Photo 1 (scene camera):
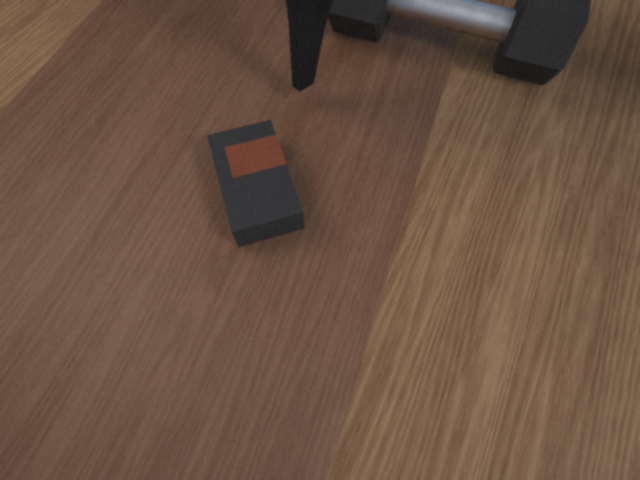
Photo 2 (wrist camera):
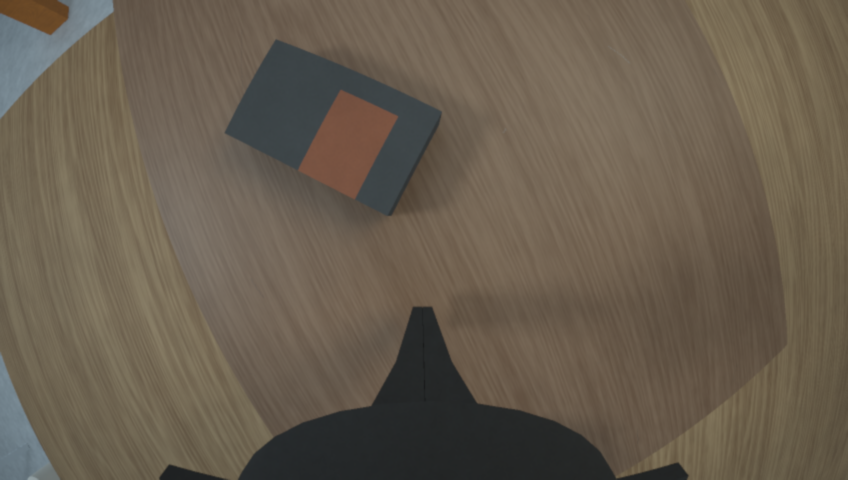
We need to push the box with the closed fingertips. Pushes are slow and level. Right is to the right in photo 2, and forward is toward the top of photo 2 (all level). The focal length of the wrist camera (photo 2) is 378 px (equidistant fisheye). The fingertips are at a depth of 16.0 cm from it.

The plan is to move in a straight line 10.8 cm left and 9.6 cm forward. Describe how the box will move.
It slides along with almost no turn.

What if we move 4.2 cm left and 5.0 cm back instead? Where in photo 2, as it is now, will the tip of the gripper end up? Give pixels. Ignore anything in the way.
[335, 419]

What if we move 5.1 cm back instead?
[422, 423]
